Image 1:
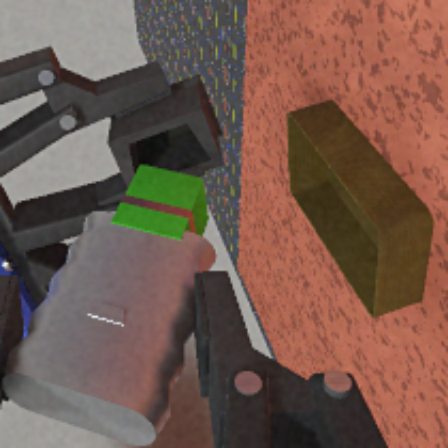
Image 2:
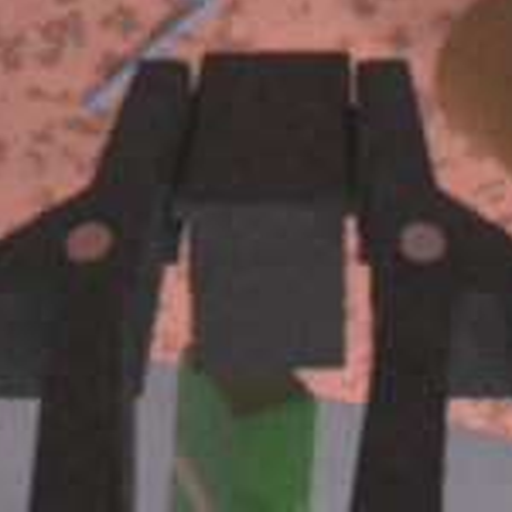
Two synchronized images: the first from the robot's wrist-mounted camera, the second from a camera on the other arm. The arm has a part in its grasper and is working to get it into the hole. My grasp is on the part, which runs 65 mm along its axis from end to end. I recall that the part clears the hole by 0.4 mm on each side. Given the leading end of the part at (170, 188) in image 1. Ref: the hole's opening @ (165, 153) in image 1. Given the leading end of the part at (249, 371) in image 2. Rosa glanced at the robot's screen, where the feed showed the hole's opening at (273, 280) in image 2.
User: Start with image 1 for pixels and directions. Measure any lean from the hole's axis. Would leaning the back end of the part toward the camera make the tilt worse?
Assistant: No
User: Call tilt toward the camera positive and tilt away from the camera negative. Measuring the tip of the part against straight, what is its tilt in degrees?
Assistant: +10.9°
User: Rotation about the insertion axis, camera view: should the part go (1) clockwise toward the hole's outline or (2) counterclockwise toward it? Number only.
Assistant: 2
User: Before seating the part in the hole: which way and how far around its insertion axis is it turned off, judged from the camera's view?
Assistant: clockwise 25.1°
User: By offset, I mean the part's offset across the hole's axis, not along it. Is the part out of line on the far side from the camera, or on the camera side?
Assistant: On the far side from the camera, 3 mm.
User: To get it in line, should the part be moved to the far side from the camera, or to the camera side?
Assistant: To the camera side, 3 mm.
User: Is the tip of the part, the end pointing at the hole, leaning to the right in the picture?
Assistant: Yes
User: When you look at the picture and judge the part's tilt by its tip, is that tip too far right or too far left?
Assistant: The tip is too far right.
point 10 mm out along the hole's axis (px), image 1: (166, 169)
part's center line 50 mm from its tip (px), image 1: (105, 342)
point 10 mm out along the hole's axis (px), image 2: (274, 343)
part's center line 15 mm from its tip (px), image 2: (241, 490)
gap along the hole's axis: 14 mm
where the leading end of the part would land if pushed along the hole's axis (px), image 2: (247, 281)
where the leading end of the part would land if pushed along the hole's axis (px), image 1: (169, 164)
